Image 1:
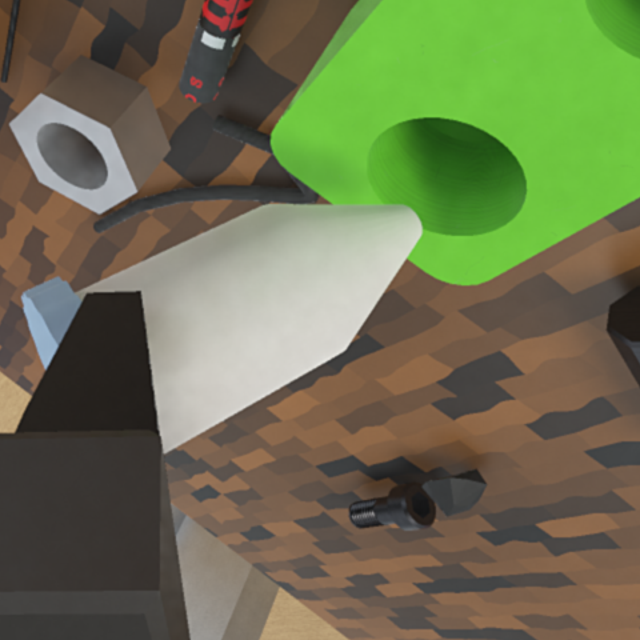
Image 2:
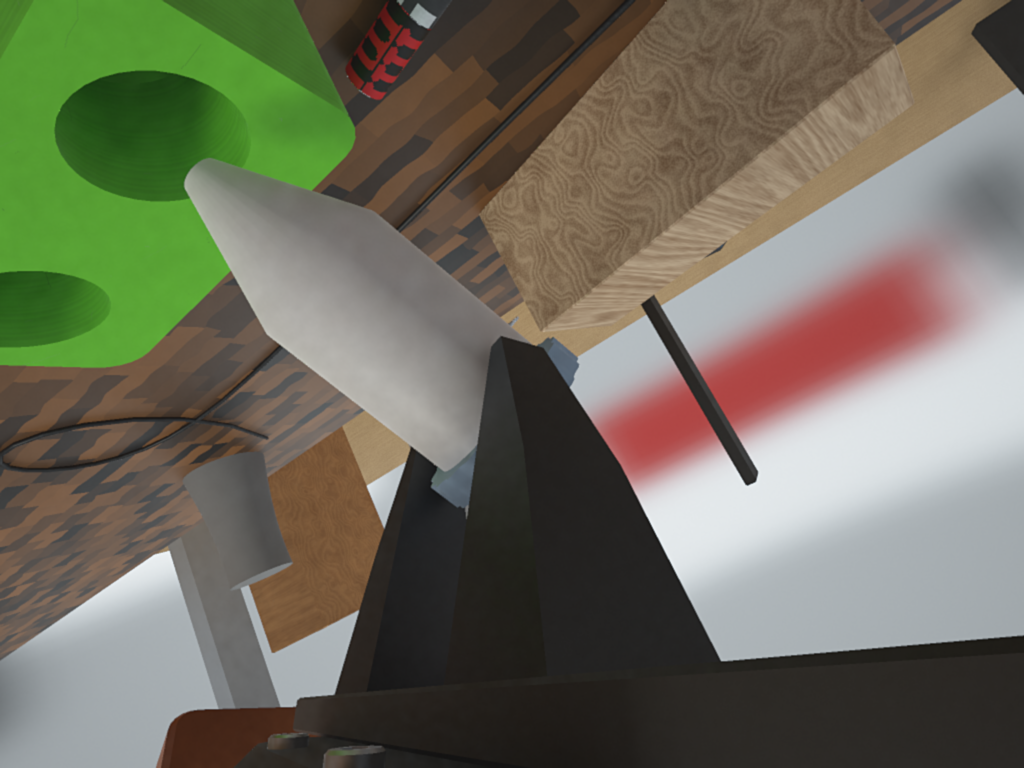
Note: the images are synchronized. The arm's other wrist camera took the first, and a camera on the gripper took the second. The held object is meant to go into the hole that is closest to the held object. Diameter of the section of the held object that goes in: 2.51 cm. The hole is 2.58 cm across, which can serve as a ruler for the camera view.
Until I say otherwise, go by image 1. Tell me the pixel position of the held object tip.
[407, 222]
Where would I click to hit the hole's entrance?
[442, 179]
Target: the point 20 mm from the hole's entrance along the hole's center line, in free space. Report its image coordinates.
[410, 263]
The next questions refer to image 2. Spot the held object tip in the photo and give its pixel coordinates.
[201, 175]
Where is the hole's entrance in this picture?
[162, 144]
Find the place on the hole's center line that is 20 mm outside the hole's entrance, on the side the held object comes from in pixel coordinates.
[201, 249]
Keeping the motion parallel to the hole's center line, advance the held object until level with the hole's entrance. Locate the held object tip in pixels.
[183, 129]
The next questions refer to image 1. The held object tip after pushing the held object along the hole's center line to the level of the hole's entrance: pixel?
[421, 187]
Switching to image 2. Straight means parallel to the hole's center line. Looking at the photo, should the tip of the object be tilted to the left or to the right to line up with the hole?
To the right.
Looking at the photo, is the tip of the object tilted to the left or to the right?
To the left.
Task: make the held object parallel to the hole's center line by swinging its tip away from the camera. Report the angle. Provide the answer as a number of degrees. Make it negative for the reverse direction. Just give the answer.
10.0
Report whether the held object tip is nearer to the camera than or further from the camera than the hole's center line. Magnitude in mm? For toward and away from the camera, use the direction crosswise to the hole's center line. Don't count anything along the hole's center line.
Nearer, 2 mm
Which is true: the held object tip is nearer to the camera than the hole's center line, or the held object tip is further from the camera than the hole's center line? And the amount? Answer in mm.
Nearer, 2 mm
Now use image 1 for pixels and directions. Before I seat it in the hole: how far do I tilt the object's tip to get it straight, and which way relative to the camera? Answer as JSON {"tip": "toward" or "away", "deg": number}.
{"tip": "away", "deg": 1.8}
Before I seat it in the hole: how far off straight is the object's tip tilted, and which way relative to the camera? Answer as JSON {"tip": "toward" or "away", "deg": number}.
{"tip": "toward", "deg": 1.8}
